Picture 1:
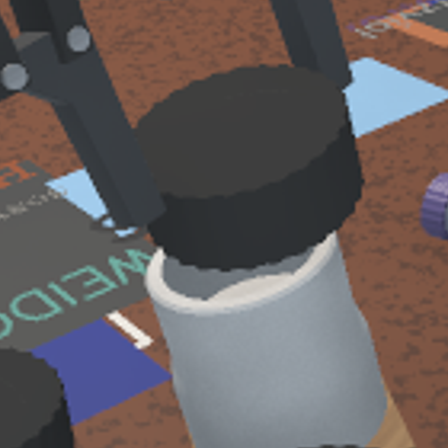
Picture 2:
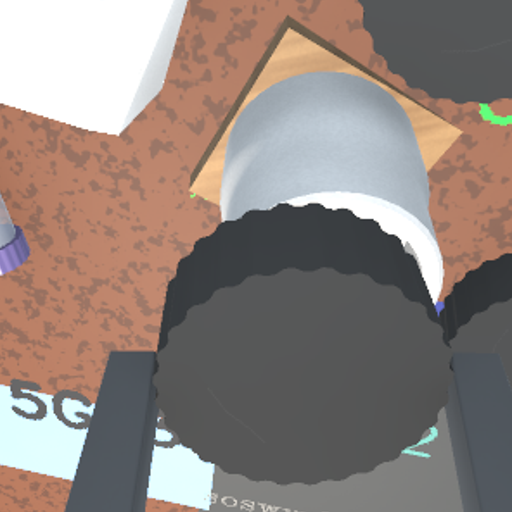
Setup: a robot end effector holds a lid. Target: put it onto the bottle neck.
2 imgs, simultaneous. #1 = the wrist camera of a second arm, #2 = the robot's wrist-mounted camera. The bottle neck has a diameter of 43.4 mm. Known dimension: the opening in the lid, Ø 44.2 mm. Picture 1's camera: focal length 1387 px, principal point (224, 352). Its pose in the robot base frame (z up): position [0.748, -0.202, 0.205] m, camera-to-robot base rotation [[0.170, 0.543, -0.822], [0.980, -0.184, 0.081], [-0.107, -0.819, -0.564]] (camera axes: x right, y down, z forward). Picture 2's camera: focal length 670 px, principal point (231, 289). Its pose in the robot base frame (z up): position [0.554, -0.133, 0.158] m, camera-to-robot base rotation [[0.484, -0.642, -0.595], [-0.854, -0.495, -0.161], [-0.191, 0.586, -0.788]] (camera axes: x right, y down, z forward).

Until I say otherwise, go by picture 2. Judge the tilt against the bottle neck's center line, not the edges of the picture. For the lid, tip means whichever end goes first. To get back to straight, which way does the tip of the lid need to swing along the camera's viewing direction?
Toward the camera
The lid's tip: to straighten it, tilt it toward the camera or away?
Toward, by 4.8°.
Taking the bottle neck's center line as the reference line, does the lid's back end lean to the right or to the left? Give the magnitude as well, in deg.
right, 3.2°
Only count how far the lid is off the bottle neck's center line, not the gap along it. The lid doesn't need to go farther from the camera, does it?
Yes, it does.
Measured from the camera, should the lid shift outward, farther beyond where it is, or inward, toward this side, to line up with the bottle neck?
Outward
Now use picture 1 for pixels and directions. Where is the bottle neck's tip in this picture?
(239, 252)
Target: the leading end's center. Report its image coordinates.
(254, 200)
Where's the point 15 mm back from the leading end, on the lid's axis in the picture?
(238, 143)
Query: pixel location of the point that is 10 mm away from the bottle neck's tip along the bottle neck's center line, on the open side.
(227, 213)
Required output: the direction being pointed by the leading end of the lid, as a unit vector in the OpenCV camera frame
[0.24, 0.72, 0.65]
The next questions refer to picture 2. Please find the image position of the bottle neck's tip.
(329, 288)
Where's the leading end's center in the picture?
(294, 317)
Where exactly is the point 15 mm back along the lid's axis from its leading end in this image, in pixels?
(300, 373)
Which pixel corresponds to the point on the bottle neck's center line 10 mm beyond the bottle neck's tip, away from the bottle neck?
(332, 323)
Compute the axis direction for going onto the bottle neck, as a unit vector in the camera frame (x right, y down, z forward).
[0.06, -0.65, 0.75]
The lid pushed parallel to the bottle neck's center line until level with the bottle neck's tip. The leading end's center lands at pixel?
(293, 283)
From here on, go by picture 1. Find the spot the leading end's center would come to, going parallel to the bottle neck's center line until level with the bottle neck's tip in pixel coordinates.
(265, 237)
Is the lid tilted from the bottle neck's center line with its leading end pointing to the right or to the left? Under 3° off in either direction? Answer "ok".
ok
